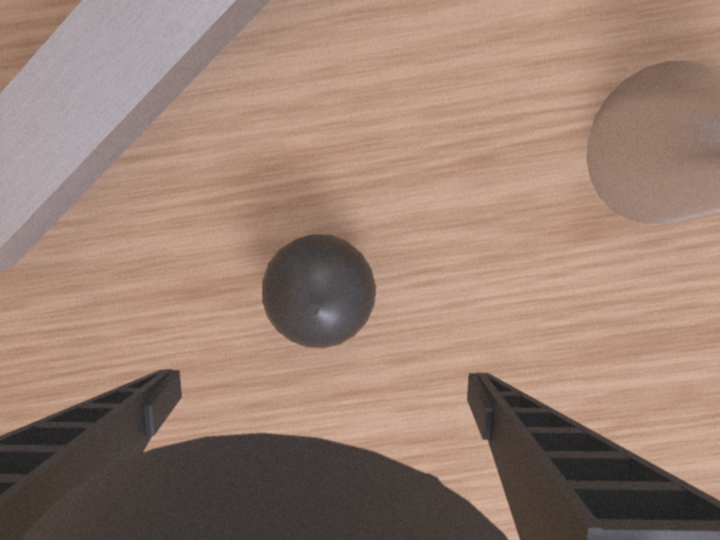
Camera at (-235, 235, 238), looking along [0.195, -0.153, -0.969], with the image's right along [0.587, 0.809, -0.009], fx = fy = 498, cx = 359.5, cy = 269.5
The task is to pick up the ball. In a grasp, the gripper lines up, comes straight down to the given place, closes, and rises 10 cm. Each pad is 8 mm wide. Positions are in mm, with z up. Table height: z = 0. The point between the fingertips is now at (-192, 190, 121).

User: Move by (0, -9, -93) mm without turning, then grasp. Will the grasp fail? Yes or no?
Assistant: No
